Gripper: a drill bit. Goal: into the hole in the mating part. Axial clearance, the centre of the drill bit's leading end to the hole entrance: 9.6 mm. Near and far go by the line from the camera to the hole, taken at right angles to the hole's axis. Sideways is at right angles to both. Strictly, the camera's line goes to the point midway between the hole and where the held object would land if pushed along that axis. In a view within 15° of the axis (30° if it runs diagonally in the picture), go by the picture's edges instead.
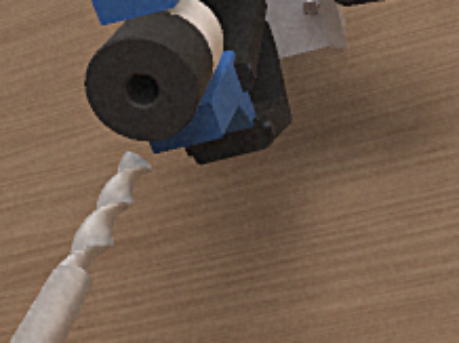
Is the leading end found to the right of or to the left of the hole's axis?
right

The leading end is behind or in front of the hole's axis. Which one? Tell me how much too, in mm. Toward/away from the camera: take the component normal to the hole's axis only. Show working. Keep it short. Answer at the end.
Leading end at x=137, y=162, hole at x=141, y=90
Gap along the axis ≈ 9.6 mm
Pushed straight in, it lands at x=149, y=140
Its miss has a component of 39.5 px away from the viewer
Scale that way ≈ 5.22 px/mm
Offset = 39.5 / 5.22 = 7.6 mm
=> behind, 7.6 mm

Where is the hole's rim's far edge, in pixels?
x=134, y=103

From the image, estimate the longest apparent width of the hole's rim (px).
34 px

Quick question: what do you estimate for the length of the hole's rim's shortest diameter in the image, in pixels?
30 px

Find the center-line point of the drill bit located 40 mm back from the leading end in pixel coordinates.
x=66, y=289

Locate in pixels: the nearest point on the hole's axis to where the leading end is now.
x=129, y=109

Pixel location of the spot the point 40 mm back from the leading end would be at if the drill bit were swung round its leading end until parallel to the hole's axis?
x=66, y=289
